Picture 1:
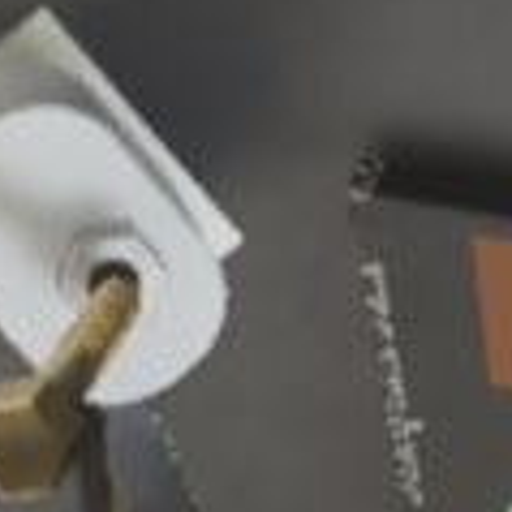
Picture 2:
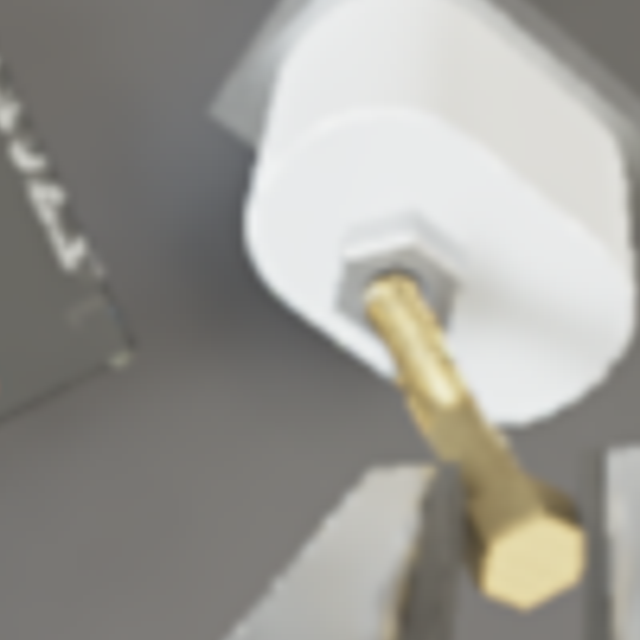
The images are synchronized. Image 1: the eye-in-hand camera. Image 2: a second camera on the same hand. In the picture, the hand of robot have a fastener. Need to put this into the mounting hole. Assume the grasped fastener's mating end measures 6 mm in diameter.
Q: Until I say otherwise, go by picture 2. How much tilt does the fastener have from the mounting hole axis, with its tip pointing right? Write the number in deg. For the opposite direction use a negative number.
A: -20
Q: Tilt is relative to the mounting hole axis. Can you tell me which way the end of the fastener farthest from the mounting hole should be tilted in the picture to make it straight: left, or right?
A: Left
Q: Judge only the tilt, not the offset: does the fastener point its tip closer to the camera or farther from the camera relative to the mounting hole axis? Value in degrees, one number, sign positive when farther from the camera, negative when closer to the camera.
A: 3
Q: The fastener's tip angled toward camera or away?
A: away
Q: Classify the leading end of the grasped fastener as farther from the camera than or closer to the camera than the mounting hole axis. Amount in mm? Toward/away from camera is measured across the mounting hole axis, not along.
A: closer, 0.8 mm
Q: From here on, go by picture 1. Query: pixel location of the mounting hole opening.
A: (114, 285)
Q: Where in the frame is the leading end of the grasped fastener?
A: (120, 300)
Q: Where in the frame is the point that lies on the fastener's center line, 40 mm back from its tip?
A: (19, 445)
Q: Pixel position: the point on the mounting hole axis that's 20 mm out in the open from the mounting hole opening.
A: (134, 353)
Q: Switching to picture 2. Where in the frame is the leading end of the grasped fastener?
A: (390, 303)
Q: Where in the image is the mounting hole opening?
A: (398, 295)
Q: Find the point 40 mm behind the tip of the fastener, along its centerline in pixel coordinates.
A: (530, 554)
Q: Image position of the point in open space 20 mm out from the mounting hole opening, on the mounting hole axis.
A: (386, 417)
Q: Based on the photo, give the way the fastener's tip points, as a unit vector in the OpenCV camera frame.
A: [-0.29, -0.53, 0.80]
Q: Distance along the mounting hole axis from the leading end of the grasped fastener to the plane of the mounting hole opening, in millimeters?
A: 2.6 mm
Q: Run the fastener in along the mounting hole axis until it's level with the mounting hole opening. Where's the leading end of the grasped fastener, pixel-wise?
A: (391, 288)
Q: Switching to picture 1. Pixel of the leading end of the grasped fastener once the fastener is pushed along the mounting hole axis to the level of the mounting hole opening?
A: (118, 292)
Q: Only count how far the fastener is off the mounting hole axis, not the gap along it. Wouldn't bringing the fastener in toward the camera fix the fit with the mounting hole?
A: Yes
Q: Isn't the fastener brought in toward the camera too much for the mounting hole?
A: No
